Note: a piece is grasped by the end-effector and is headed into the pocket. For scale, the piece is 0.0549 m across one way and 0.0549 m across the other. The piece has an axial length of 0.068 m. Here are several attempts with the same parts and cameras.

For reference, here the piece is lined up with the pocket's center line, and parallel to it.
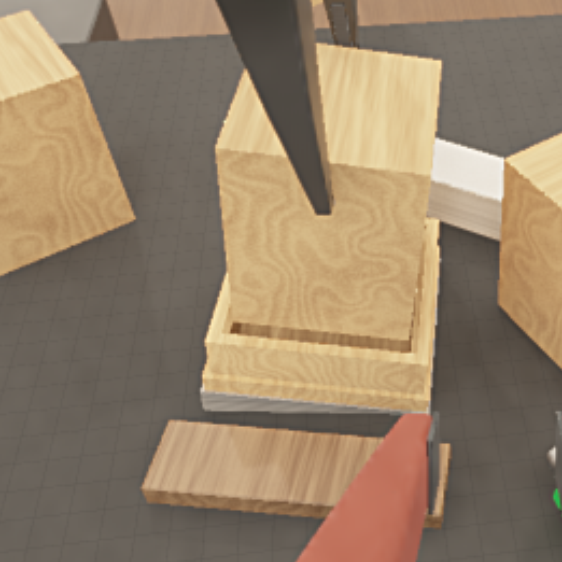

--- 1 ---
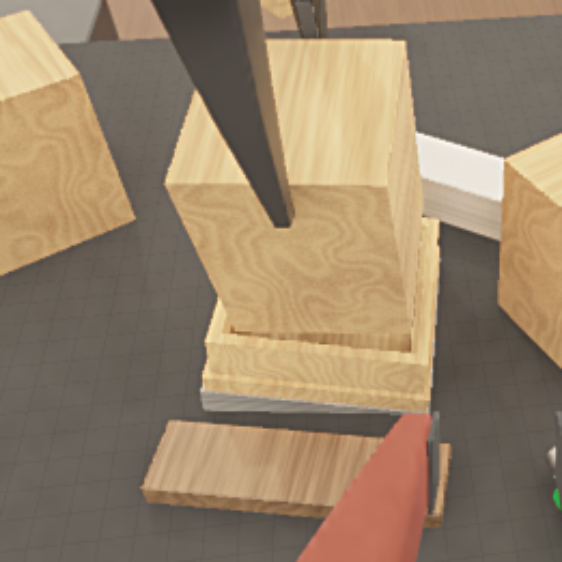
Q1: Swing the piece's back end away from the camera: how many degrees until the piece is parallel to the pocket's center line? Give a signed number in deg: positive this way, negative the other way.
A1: 7.0
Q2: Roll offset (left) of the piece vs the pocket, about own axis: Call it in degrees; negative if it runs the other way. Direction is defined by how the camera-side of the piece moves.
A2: 0.3
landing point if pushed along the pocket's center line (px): [334, 280]
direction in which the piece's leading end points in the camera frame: [0.02, 0.57, 0.82]
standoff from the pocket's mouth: 8.5 mm
